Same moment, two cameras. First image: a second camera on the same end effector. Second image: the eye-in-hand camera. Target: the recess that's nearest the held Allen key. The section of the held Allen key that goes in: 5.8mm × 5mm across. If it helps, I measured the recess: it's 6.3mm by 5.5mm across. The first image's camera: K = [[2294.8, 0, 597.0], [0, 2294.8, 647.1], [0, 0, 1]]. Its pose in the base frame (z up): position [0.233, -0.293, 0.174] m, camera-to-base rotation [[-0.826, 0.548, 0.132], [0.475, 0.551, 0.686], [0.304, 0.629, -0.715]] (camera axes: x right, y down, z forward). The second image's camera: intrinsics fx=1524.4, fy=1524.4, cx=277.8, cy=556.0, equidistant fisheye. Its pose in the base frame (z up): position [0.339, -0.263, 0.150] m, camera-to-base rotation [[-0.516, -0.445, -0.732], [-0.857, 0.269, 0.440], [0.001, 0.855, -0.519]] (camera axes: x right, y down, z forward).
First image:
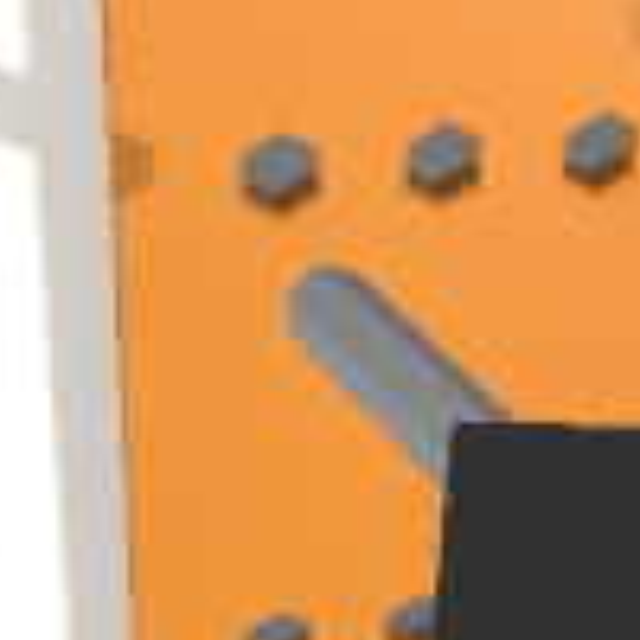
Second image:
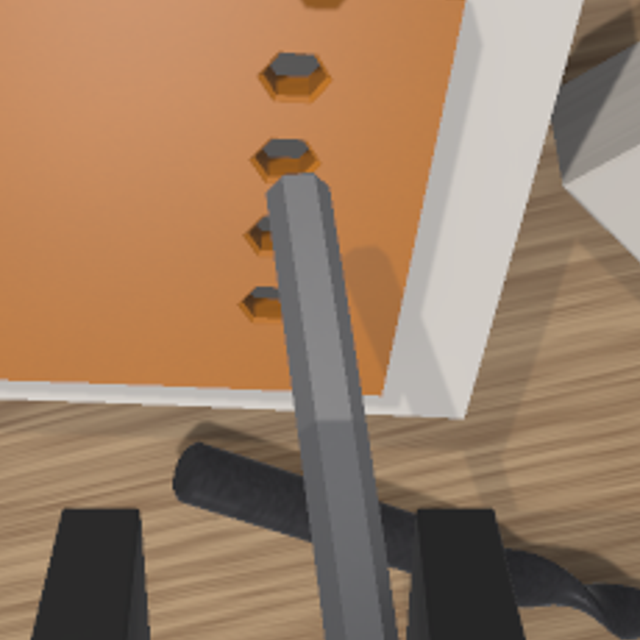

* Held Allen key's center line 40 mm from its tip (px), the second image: (357, 609)
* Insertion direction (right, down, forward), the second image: [0.00, -0.85, 0.52]
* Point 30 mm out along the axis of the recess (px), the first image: (390, 425)

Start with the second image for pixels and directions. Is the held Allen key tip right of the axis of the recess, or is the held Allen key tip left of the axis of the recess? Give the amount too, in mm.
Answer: Right, 0.1 mm
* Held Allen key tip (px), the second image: (297, 187)
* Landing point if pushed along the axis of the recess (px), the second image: (295, 71)

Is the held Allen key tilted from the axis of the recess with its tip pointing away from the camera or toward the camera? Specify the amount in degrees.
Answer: Toward, 11°

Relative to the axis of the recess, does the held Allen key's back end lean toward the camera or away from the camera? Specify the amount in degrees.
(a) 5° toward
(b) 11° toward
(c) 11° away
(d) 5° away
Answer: c
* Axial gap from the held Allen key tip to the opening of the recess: 16.1 mm
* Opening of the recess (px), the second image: (295, 78)
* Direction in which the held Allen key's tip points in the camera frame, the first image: [-0.48, -0.49, 0.73]

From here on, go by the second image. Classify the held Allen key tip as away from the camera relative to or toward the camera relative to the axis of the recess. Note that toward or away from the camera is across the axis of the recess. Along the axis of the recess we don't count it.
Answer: Toward

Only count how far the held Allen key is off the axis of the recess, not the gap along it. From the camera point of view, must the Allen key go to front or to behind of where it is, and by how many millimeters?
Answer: To behind, 0.9 mm
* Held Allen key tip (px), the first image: (323, 302)
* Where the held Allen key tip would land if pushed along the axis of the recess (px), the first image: (271, 178)
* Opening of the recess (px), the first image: (284, 177)
